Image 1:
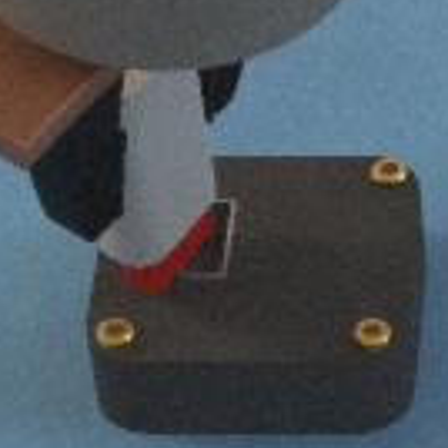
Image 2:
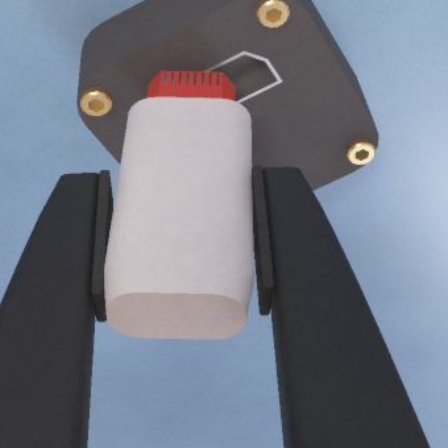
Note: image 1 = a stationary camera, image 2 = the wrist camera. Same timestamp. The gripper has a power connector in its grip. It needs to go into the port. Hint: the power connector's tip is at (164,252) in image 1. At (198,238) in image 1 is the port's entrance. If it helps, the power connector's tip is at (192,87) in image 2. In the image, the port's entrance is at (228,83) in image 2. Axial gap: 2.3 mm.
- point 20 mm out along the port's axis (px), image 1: (186,149)
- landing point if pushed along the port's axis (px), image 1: (166,262)
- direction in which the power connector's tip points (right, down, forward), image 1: [0.07, 0.66, 0.75]
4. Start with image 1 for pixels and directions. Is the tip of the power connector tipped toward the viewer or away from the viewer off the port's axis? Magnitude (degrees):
7 deg away
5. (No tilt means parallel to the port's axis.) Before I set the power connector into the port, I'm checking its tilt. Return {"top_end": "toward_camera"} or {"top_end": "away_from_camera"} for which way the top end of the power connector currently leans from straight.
{"top_end": "toward_camera"}
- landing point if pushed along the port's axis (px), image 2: (191,80)
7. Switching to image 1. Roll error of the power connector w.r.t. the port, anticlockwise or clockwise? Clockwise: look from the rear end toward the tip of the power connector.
clockwise
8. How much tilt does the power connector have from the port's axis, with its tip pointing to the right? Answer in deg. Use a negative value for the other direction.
+1
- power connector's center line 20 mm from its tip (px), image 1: (150,173)
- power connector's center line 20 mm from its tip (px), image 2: (186,166)
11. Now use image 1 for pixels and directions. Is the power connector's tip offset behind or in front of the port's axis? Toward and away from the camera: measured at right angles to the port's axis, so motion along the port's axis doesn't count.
in front
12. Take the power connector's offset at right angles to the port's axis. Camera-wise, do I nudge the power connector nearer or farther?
farther
